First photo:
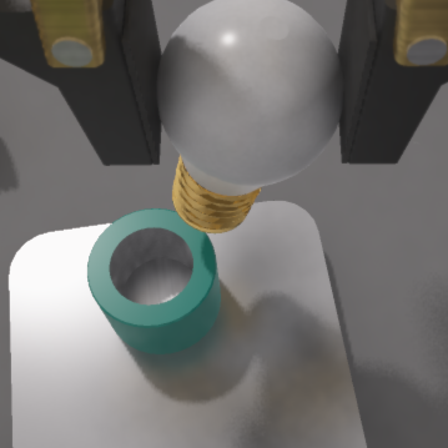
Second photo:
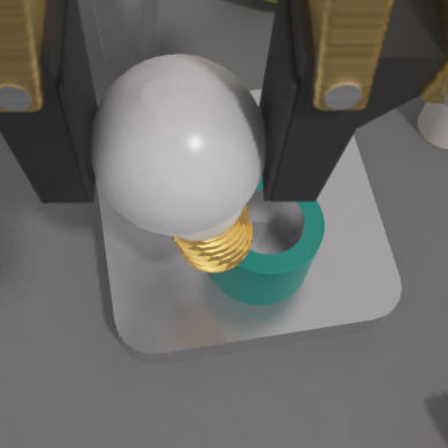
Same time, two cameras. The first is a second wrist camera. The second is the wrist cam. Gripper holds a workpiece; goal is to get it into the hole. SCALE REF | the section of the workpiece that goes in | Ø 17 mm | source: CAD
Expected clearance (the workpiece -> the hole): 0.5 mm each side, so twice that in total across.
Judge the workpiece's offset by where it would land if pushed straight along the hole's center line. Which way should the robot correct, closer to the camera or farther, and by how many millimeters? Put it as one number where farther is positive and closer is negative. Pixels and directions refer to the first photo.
-7 mm
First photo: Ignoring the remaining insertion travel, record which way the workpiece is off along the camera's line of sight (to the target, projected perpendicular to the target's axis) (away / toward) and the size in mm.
Away, 7 mm
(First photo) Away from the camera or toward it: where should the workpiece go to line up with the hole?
Toward it
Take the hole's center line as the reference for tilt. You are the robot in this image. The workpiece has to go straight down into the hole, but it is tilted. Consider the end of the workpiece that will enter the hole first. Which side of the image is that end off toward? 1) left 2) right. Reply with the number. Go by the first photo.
1
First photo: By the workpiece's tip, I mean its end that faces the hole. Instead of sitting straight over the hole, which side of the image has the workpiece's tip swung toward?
Left
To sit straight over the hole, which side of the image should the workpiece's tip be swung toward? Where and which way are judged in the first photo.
Right
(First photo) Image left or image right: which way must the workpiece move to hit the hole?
Image left
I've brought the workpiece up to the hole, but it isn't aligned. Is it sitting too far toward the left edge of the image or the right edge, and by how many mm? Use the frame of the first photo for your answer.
The right edge, 15 mm
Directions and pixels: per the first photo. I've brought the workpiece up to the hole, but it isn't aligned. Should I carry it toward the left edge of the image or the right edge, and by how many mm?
The left edge, 15 mm
